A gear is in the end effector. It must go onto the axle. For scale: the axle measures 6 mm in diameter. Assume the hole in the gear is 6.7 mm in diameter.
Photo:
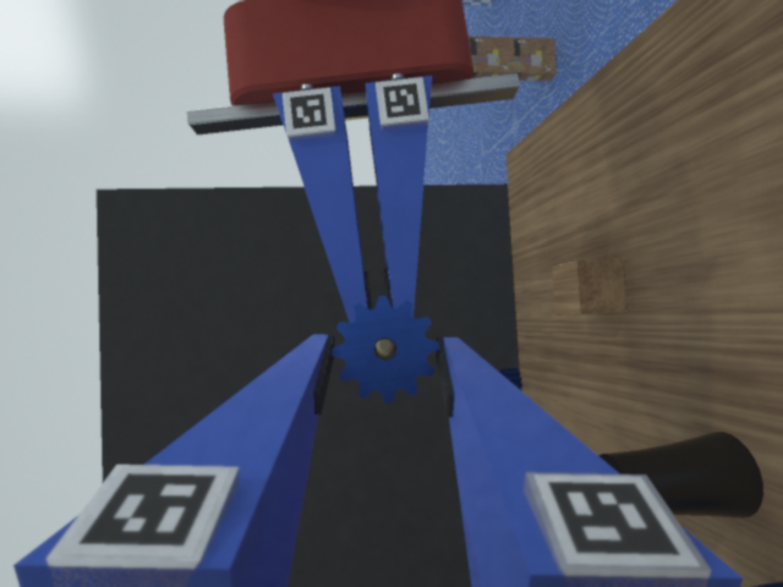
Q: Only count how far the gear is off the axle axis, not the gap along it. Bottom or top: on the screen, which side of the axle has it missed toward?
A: bottom
